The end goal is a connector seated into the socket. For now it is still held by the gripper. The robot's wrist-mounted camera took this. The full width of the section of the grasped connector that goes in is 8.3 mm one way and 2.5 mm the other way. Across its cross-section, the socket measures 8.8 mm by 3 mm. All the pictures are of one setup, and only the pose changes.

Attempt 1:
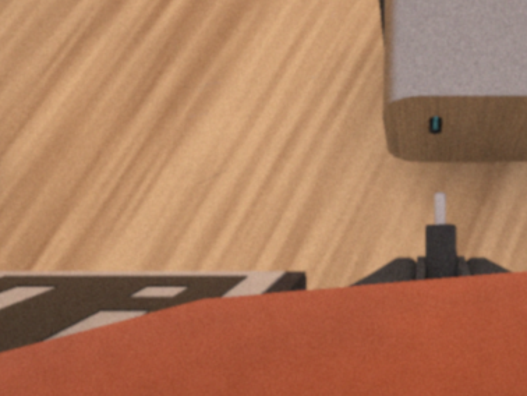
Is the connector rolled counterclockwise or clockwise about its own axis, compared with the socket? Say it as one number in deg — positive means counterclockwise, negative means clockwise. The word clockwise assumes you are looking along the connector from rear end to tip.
0
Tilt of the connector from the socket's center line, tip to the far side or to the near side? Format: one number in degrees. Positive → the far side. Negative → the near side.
-3
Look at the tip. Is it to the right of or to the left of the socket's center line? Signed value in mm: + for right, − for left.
1
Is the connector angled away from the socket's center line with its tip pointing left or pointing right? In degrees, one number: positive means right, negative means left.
0
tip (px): (439, 198)
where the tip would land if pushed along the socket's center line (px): (438, 122)

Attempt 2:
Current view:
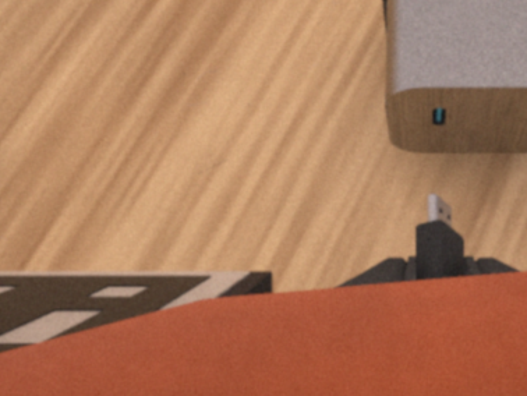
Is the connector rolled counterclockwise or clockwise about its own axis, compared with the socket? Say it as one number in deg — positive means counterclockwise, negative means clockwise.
30
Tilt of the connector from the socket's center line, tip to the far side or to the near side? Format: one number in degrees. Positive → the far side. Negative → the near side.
10
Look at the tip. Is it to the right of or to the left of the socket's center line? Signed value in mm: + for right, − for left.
0
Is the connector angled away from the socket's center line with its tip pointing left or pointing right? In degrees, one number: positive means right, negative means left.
-1
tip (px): (439, 201)
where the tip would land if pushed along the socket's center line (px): (438, 126)

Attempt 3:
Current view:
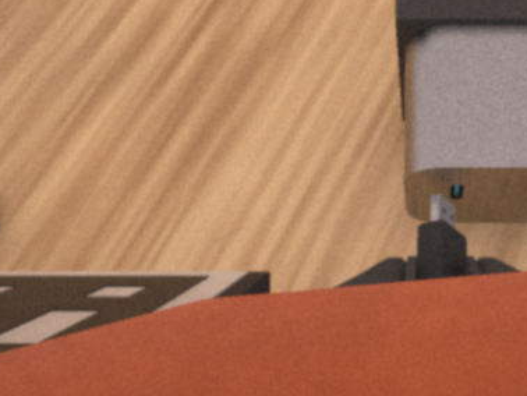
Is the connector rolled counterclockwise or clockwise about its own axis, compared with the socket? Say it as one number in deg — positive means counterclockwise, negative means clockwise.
31
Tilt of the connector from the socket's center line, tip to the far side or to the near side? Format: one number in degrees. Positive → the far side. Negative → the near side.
6
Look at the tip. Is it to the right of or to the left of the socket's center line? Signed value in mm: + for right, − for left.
-3
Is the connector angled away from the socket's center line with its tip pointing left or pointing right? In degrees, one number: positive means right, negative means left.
1
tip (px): (443, 201)
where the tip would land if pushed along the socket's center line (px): (443, 189)

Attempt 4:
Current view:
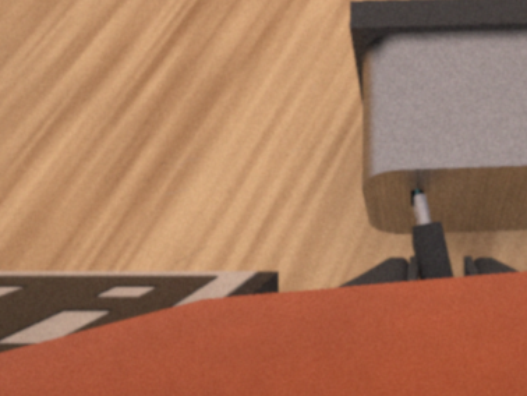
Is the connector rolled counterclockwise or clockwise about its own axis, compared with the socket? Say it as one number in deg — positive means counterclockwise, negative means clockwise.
0
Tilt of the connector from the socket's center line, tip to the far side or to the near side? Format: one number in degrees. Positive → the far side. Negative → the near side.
-4
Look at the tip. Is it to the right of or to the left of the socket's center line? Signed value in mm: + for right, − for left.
0
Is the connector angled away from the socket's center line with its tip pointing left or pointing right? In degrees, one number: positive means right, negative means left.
-9
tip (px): (419, 200)
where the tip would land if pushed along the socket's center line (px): (419, 193)

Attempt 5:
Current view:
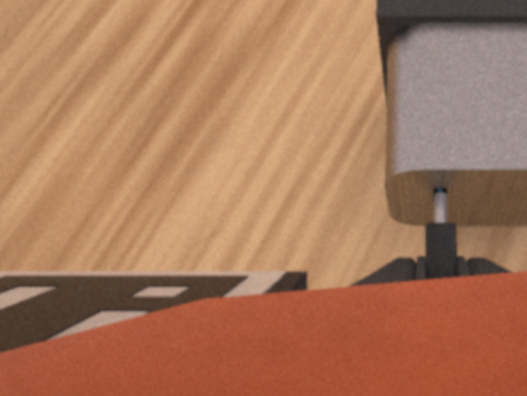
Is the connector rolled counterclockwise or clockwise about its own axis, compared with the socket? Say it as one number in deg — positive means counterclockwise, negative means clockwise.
0
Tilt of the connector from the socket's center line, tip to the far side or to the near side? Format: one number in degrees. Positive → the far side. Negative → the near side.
0
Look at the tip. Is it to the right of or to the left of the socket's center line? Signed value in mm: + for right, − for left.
0
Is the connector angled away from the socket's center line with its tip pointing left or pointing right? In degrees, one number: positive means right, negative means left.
0
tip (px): (440, 199)
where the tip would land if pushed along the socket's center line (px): (440, 195)

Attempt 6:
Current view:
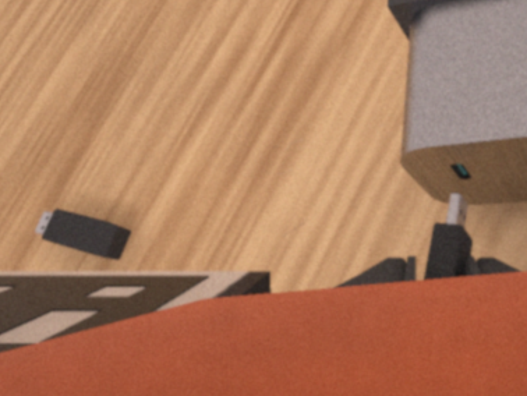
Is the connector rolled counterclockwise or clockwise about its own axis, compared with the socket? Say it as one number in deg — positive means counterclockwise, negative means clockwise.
-4
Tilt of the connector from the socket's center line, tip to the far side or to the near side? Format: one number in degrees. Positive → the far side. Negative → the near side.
-2
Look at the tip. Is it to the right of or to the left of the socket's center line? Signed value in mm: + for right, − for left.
0
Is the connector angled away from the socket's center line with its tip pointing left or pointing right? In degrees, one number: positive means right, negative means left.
7
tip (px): (459, 199)
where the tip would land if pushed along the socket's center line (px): (460, 171)

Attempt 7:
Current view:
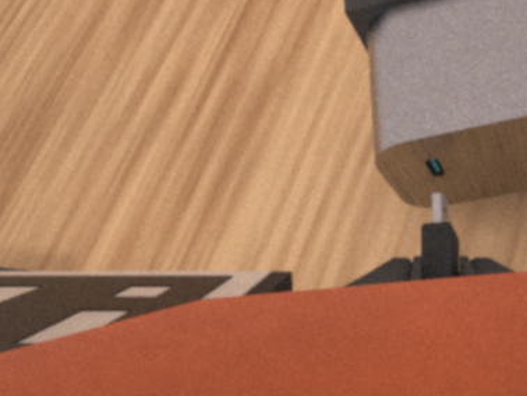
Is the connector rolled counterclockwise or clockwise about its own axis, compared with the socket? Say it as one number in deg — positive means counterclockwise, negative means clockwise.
-3
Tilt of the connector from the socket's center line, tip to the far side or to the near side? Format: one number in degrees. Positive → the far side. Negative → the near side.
-3
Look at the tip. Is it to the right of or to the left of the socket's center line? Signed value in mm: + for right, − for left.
0
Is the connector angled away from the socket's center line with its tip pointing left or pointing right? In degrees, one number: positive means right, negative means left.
5
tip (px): (440, 199)
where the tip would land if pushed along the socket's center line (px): (437, 171)
